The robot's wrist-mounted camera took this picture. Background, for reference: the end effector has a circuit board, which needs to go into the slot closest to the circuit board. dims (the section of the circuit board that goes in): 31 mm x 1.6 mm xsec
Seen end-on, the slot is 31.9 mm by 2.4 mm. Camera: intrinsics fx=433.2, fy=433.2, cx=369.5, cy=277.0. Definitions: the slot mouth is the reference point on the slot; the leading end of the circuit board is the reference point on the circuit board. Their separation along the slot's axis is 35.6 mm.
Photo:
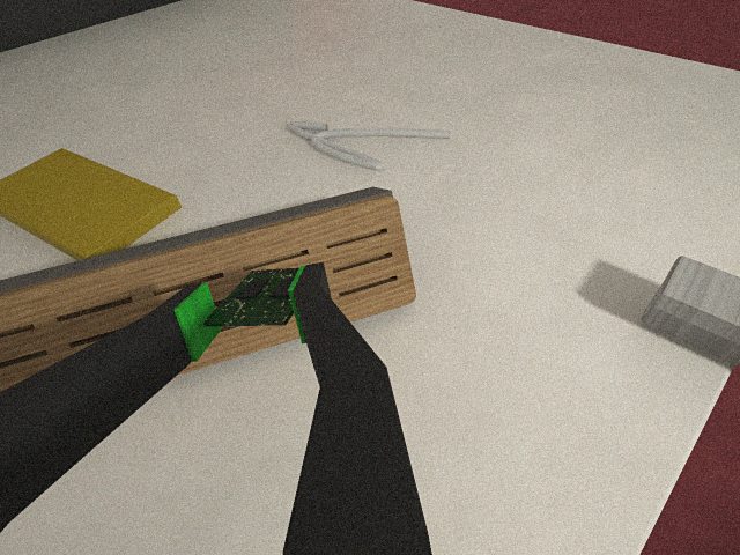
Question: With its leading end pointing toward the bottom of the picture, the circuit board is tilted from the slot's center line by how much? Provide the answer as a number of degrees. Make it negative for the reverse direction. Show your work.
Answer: Leading end at (286, 270)
30 mm back along its center line: (253, 311)
If it were straight, that would be at (292, 290)
The difference has a component of 21.6 px toward the bottom of the picture
At about 2.78 px/mm, that's 21.6 / 2.78 = 7.8 mm
Its back end leans asin(7.8 / 30) = 15° that way, so its leading end points toward the top of the picture
So: -15
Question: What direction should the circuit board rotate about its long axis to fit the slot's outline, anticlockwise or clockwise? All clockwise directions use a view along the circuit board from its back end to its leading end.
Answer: anticlockwise
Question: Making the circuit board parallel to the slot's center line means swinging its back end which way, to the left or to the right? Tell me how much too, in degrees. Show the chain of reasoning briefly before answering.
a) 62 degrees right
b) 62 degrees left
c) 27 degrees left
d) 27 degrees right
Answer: Leading end at (286, 270)
30 mm back along its center line: (253, 311)
If it were straight, that would be at (292, 290)
The difference has a component of 40.4 px to the left
At about 2.98 px/mm, that's 40.4 / 2.98 = 13.6 mm
Its back end leans asin(13.6 / 30) = 27° that way, so its leading end points to the right
So: d
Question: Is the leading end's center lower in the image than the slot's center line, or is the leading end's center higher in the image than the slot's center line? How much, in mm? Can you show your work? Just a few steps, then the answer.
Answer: Leading end at (286, 270), slot at (276, 260)
Gap along the axis ≈ 35.6 mm
Pushed straight in, it lands at (281, 252)
Its miss has a component of 7.1 px toward the top of the picture
Scale that way ≈ 2.03 px/mm
Offset = 7.1 / 2.03 = 3.5 mm
So: higher, 3.5 mm
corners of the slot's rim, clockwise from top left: (242, 266), (307, 249), (308, 253), (244, 271)
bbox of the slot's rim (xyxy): [242, 249, 308, 271]
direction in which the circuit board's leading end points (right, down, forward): [0.22, -0.49, 0.84]
